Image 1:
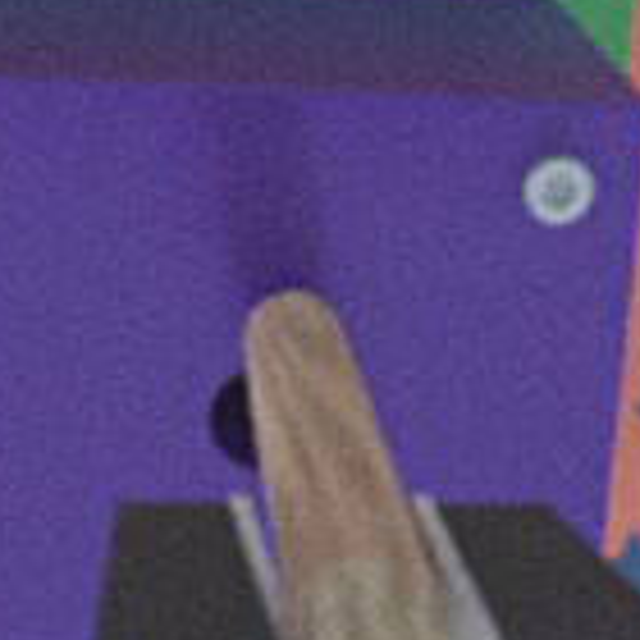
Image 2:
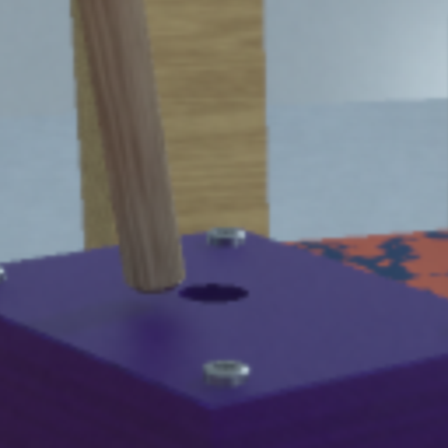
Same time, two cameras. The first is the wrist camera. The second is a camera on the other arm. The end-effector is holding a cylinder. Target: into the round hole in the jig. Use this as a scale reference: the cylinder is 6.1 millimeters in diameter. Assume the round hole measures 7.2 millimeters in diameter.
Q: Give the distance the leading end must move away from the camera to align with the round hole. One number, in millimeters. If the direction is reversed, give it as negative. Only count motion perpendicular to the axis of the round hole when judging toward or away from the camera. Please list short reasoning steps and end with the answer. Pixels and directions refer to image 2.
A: Image 2: leading end at (156, 286), round hole at (213, 293)
Image 1: leading end at (292, 338), round hole at (264, 419)
Let g be the gap along the axis, d the offset away from image 2's camera, and s the offset to the right in image 2
s ≈ -5.7 mm
In image 2 it looks 0.7 mm out along the axis: 0.97 g + 0.26 d = 0.7
In image 1 it looks 2.8 mm across the axis (right is positive): 0.65 d - 0.76 s = 2.8
Solving: g = 1.4 mm, d = -2.4 mm
Answer: +2.4
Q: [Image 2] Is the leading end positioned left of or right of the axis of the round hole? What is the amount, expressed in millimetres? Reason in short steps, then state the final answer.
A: Leading end at (156, 286), round hole at (213, 293)
Gap along the axis ≈ 1.4 mm
Pushed straight in, it lands at (156, 299)
Its miss has a component of 57.2 px left
Scale that way ≈ 10.03 px/mm
Offset = 57.2 / 10.03 = 5.7 mm
Answer: left, 5.7 mm
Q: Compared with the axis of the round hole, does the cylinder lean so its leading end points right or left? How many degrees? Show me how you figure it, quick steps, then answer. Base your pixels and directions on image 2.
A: Leading end at (156, 286)
20 mm back along its center line: (125, 93)
If it were straight, that would be at (147, 86)
The difference has a component of 21.5 px left
At about 10.64 px/mm, that's 21.5 / 10.64 = 2.0 mm
Its tail end leans asin(2.0 / 20) = 6° that way, so its leading end points right
Answer: right, 6°
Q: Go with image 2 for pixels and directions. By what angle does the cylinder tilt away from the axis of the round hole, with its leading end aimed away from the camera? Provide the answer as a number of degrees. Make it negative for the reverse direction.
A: +8
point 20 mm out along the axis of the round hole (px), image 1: (291, 539)
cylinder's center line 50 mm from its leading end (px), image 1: (337, 510)
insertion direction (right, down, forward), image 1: [0.06, -0.26, 0.96]
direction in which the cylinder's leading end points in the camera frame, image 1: [0.11, -0.10, 0.99]
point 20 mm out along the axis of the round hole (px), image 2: (207, 97)
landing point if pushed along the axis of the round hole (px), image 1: (290, 331)
